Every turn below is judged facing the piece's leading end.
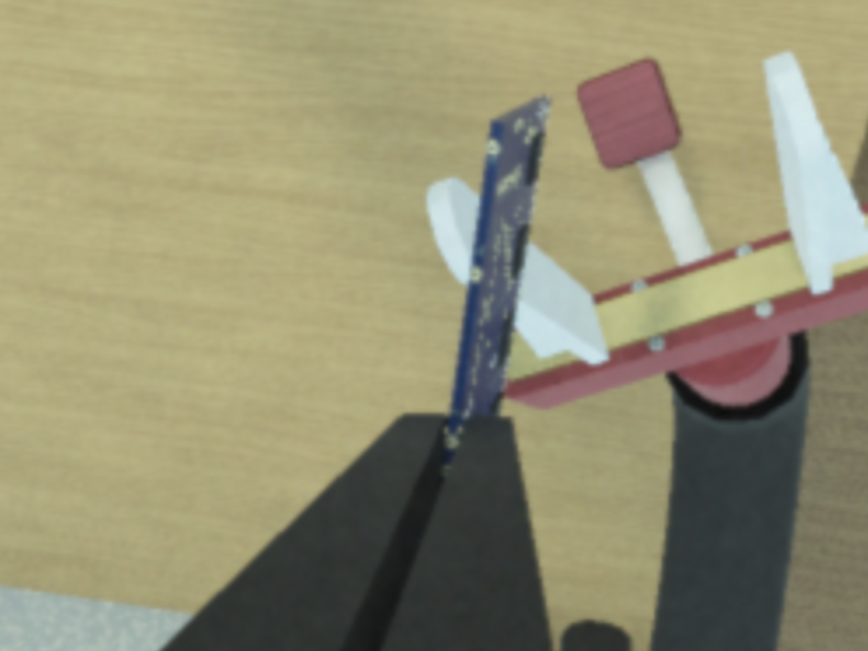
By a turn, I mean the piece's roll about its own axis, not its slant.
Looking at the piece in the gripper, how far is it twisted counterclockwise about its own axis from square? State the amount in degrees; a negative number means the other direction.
+7
